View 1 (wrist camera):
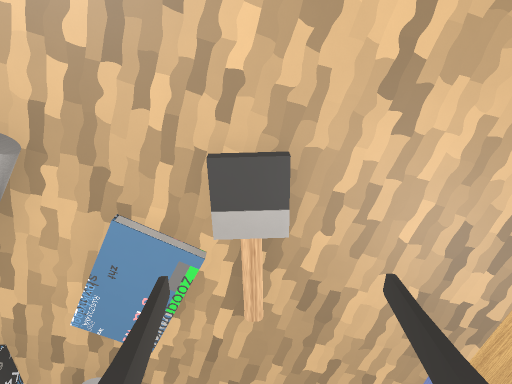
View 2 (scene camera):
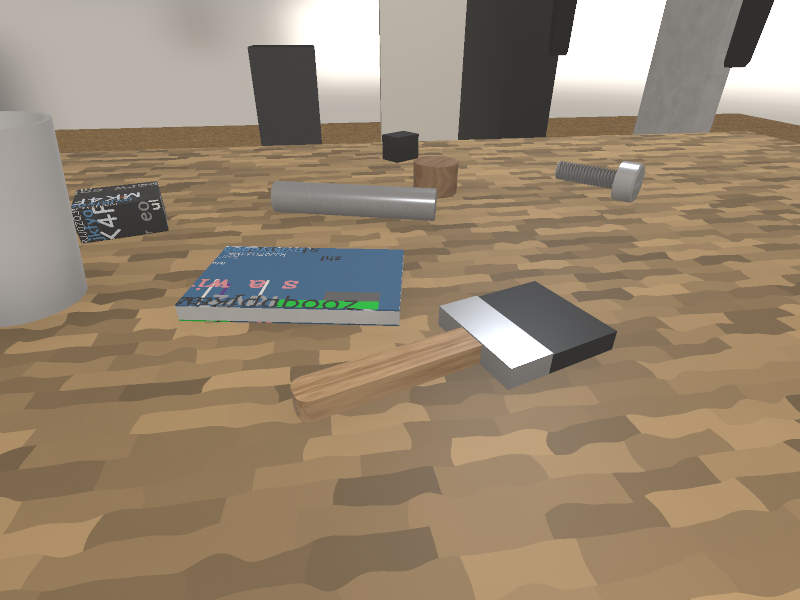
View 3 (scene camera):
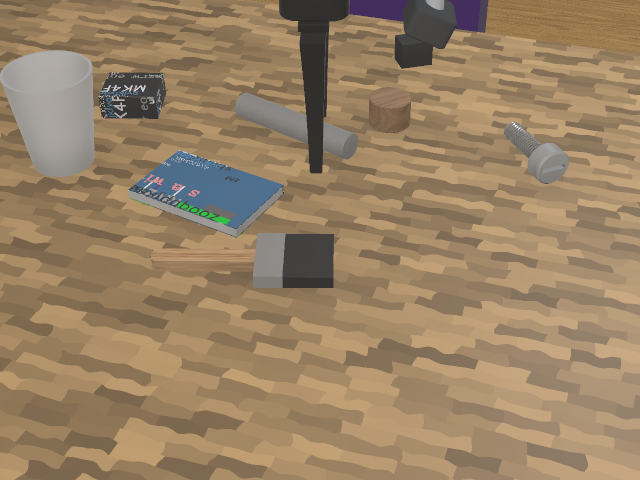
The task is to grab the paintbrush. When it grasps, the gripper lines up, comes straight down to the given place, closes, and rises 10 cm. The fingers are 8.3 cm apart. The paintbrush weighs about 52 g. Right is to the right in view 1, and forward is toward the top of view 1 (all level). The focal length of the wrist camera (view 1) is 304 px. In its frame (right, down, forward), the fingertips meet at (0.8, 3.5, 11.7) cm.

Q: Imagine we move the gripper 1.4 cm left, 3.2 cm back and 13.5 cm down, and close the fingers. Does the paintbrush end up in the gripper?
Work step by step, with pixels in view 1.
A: Open fingertips: (196, 205) and (296, 204)
Their height above the table: 0.4 cm
Way in: clear.
The fingers overlap it by 0.9 cm from their tips.
Width at the pads: 6.3 cm
Once gripped, the pads press on it head-on.
Weight: about 52 g
Center of mass: (251, 226), 1.8 cm horizontally from the middle of where it's gripped
The pads can hold that.
Answer: Yes.
